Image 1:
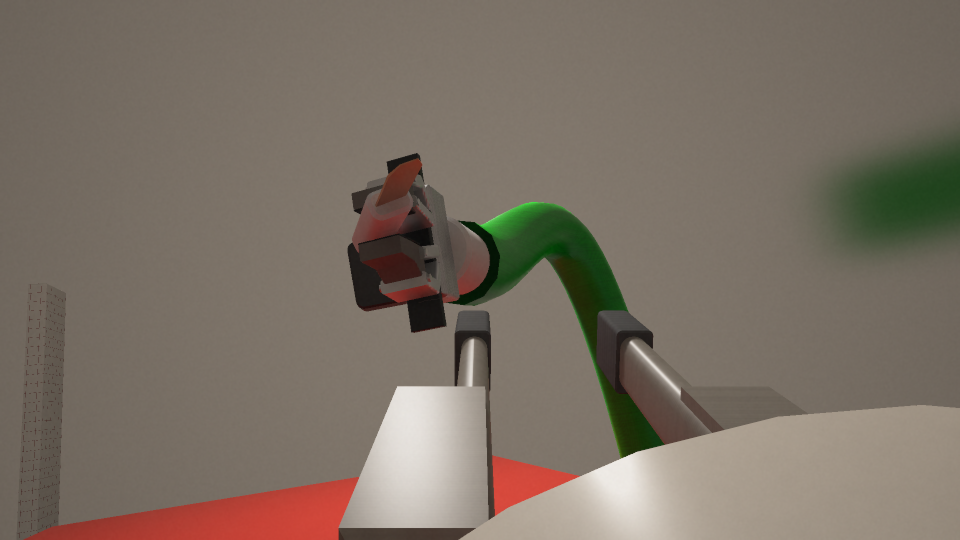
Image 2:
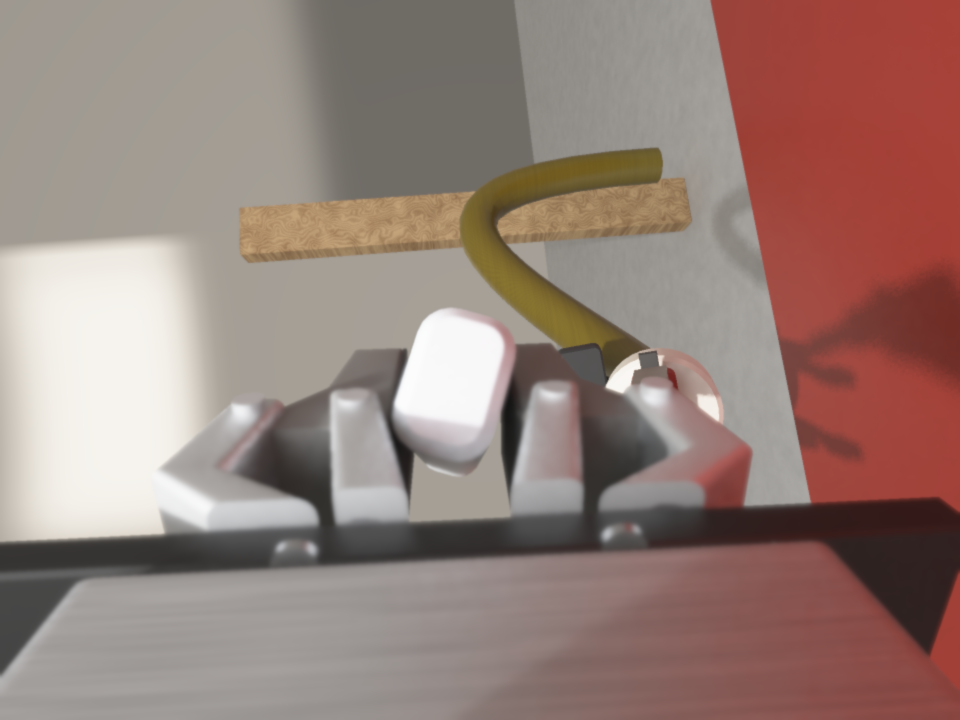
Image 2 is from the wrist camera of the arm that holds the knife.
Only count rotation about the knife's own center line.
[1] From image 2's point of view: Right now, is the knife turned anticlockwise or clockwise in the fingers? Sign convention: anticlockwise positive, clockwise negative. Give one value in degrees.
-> -18
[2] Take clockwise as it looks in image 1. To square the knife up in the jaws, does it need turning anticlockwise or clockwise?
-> Clockwise
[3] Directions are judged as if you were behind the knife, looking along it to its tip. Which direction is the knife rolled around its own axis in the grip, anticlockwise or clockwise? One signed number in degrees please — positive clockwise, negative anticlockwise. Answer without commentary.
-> 18
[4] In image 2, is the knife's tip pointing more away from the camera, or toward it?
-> Away
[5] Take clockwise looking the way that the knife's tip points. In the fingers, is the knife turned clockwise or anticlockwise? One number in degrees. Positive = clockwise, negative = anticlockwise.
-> 18
